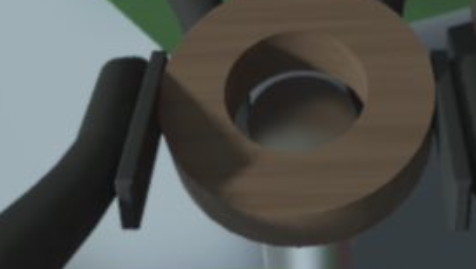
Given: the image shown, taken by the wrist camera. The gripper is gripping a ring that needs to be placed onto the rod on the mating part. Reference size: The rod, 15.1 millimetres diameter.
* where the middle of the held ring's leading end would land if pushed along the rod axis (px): [301, 138]
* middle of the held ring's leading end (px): [301, 126]
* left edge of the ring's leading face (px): [171, 136]
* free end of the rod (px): [302, 120]
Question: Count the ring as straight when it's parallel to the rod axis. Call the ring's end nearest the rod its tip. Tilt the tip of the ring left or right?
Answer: Left
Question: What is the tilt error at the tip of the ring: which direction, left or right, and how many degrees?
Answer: Right, 3°
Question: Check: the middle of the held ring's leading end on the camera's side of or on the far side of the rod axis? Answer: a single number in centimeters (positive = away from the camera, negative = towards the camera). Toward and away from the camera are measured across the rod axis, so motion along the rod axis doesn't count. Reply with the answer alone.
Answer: -0.3
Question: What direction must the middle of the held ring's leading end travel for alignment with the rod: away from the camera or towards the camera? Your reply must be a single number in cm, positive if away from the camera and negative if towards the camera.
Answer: 0.3
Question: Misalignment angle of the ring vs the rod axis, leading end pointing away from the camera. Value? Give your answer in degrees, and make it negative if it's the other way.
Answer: 0
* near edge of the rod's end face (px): [304, 169]
